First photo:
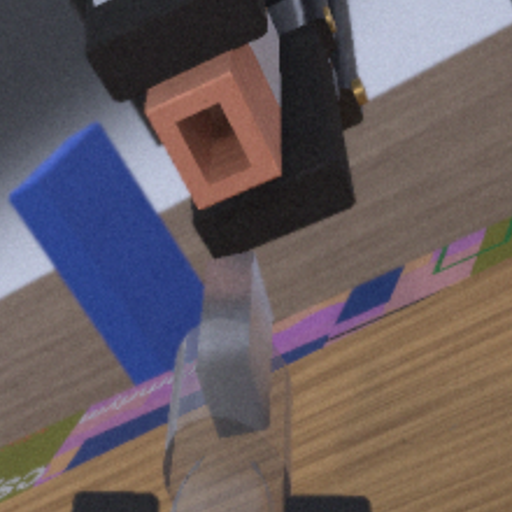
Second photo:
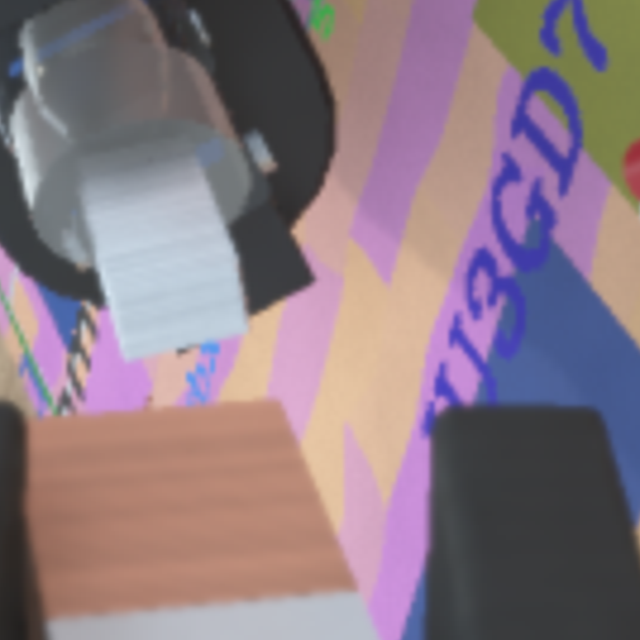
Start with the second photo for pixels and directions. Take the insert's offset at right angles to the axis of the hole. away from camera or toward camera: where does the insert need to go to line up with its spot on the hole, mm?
toward camera, 3.0 mm
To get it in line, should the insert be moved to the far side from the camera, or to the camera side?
To the camera side, 3.0 mm.
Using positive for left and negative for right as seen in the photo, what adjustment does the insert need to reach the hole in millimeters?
+5.9 mm
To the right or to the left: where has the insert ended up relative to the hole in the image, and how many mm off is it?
To the right, 5.9 mm
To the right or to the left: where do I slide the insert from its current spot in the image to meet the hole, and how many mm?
To the left, 5.9 mm
